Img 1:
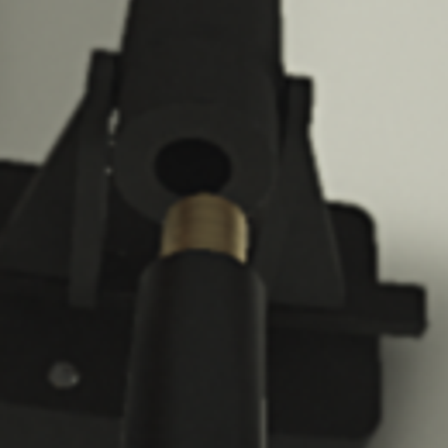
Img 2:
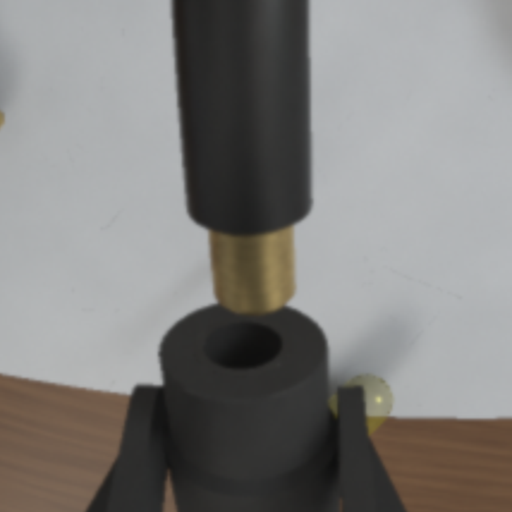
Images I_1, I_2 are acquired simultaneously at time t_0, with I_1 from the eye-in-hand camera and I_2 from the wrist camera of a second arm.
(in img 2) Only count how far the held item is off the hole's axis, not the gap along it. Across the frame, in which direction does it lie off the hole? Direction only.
right

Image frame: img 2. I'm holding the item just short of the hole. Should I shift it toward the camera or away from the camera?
I should shift it away from the camera.

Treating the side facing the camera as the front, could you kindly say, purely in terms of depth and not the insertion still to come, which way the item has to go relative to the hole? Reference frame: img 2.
Toward the back

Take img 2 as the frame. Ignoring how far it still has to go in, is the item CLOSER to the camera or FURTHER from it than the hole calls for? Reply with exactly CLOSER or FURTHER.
CLOSER
